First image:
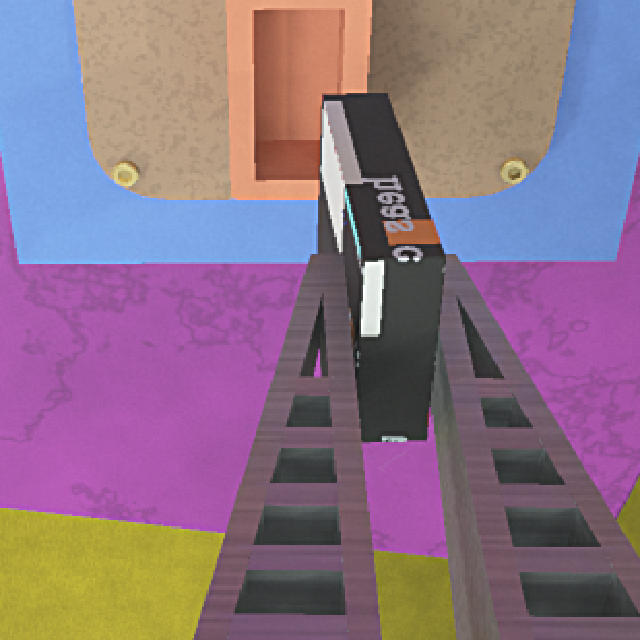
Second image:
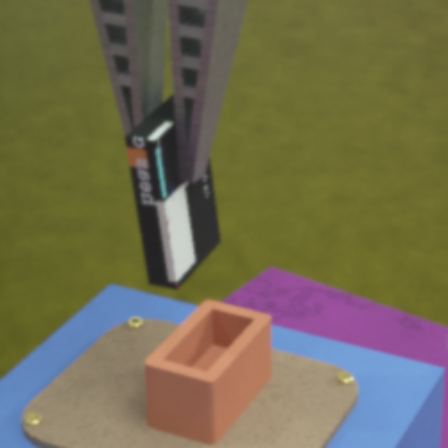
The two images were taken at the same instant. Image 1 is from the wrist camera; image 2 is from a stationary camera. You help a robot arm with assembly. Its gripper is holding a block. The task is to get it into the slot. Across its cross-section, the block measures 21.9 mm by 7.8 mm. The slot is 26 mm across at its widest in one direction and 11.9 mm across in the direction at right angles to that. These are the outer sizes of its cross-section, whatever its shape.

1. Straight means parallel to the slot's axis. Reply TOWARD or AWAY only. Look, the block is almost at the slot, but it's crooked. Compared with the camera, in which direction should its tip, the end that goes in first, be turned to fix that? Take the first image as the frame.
TOWARD
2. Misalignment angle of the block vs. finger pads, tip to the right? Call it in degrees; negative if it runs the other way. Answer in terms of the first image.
-3
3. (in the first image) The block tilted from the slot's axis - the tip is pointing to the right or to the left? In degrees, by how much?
4° left
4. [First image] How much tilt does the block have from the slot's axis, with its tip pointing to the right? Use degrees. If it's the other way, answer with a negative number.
-4
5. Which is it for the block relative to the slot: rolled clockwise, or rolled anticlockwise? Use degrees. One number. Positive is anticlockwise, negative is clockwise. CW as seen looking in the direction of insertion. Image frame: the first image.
-1
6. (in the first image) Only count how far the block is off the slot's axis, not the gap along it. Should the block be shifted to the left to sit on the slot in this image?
Yes
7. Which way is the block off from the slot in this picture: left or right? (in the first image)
right
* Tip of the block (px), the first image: (350, 175)
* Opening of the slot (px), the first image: (297, 98)
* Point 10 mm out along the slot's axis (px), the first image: (299, 136)
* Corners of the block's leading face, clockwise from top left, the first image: (321, 93), (387, 91), (376, 251), (316, 252)
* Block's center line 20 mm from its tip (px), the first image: (371, 255)
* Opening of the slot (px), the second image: (209, 338)
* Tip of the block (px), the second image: (185, 263)
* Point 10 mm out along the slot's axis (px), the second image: (209, 303)
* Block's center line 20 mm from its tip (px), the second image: (175, 191)
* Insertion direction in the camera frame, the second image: [0.00, 0.91, 0.41]
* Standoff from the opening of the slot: 20 mm
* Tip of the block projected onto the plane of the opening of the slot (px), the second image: (187, 333)
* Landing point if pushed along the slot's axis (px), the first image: (342, 97)
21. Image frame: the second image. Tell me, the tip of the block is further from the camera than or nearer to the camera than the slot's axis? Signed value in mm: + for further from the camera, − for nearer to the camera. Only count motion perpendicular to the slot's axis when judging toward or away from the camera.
3
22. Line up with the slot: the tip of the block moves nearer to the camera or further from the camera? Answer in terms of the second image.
Nearer
